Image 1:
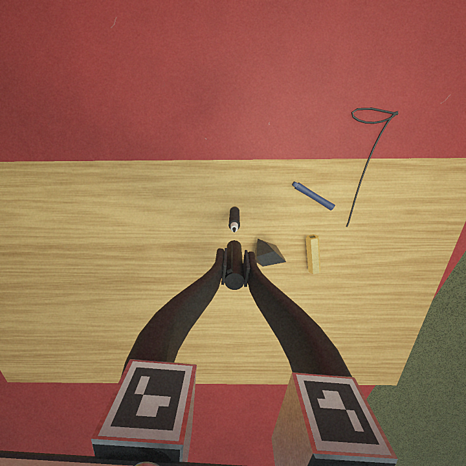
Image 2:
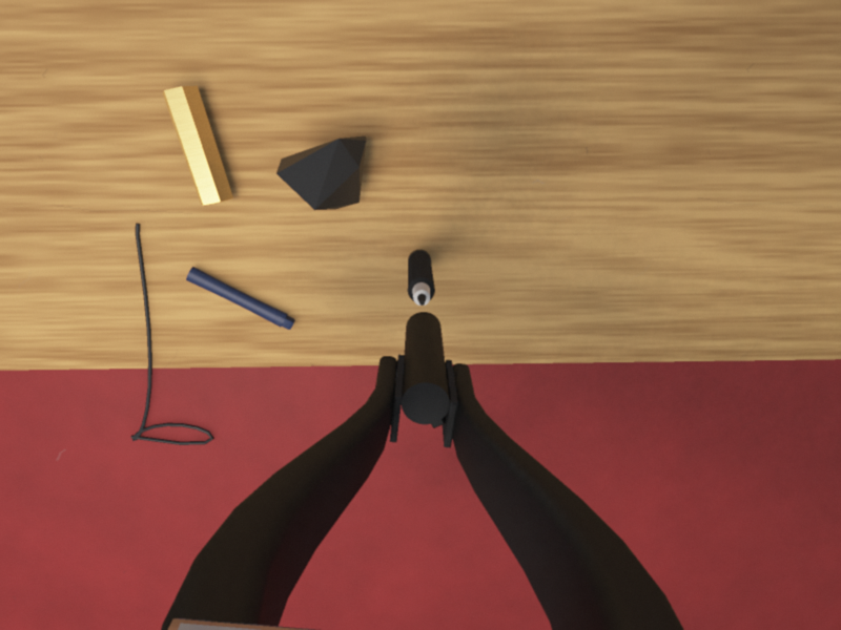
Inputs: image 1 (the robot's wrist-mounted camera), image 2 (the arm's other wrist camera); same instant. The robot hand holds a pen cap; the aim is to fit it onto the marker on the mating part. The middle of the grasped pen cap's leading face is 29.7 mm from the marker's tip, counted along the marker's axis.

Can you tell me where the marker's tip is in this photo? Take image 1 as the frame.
[234, 231]
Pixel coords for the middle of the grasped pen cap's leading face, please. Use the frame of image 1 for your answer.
[234, 246]
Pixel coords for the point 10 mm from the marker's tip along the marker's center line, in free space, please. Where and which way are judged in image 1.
[234, 235]
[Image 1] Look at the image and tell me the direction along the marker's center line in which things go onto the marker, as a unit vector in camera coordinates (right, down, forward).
[0.01, -0.38, 0.93]
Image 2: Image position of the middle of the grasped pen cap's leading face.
[423, 327]
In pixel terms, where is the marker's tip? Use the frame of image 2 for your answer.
[422, 302]
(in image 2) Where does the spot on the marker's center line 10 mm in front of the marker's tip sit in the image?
[422, 311]
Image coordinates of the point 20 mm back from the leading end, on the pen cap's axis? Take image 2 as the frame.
[424, 354]
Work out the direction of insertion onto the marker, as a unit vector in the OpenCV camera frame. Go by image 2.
[-0.01, -0.36, 0.93]
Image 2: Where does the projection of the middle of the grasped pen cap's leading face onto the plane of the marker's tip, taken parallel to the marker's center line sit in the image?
[421, 299]
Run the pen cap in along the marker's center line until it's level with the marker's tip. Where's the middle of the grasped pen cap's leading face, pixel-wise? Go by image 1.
[234, 232]
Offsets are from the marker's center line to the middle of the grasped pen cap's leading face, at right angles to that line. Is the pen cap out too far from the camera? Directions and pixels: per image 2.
No
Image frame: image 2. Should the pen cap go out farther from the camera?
Yes
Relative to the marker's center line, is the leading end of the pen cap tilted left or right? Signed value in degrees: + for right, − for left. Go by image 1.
-1
